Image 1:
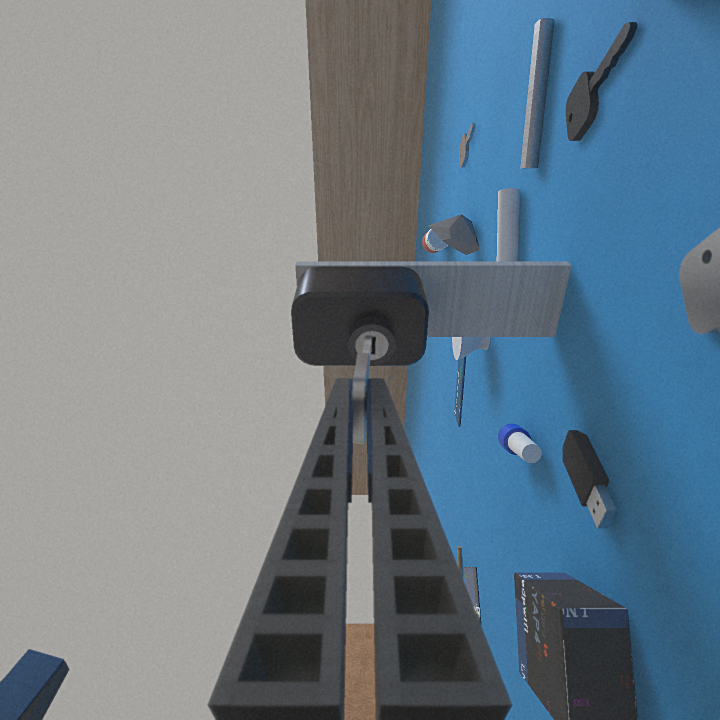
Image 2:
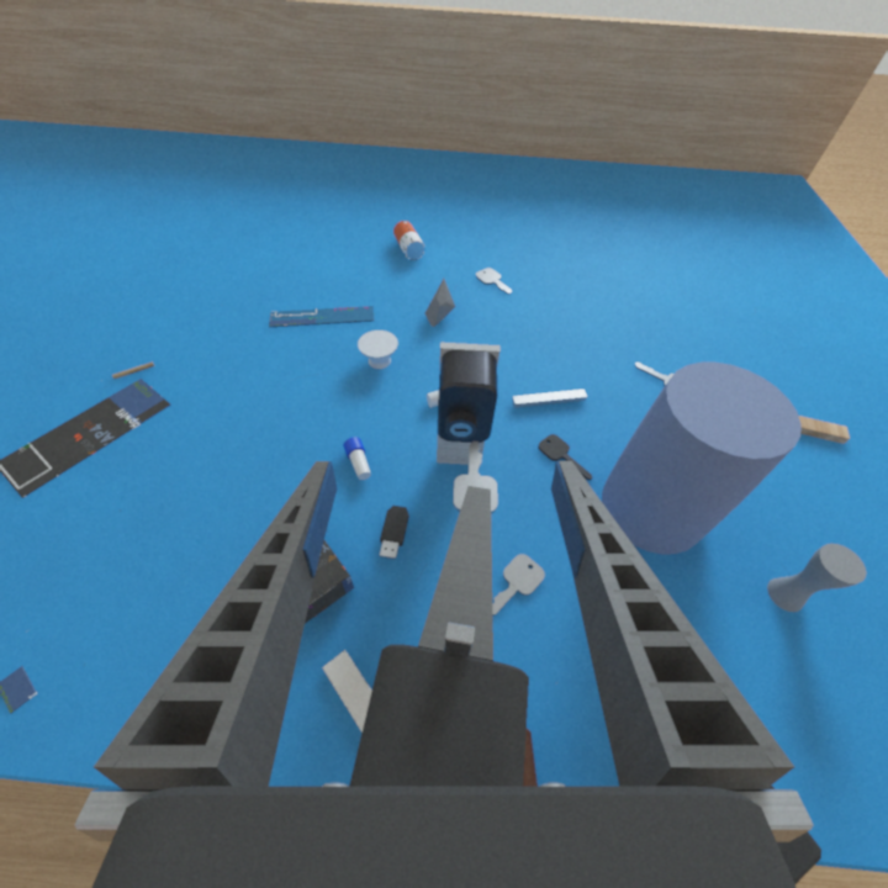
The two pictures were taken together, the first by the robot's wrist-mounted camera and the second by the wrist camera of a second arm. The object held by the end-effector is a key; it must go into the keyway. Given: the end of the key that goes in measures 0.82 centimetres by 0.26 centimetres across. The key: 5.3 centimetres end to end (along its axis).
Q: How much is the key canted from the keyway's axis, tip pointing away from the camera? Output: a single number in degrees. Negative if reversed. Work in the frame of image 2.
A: 4.4
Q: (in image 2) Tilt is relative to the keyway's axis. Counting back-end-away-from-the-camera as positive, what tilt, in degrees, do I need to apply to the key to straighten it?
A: 4.4 degrees
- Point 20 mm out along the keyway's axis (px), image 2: [460, 454]
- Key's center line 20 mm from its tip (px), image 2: [475, 467]
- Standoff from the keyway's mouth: 11 mm
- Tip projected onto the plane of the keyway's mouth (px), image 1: [368, 325]
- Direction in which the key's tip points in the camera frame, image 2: [0.05, -0.75, 0.66]
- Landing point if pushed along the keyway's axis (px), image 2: [475, 429]
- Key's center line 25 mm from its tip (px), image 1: [364, 372]
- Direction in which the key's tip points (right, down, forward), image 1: [0.08, -0.52, 0.85]
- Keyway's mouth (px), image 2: [461, 430]
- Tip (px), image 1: [368, 338]
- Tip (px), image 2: [475, 442]
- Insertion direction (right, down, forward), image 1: [0.00, -0.52, 0.85]
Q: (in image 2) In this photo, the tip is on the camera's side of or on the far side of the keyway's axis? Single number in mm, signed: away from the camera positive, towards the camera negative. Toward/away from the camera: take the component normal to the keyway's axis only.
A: -1
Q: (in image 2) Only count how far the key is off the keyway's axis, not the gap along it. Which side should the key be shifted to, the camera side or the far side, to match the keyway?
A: The far side, 1 mm.
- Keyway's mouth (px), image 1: [371, 345]
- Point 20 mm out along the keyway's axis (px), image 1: [372, 370]
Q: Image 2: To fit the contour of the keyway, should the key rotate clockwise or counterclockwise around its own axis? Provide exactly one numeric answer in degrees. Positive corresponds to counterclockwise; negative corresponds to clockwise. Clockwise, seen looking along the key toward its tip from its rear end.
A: 0.0
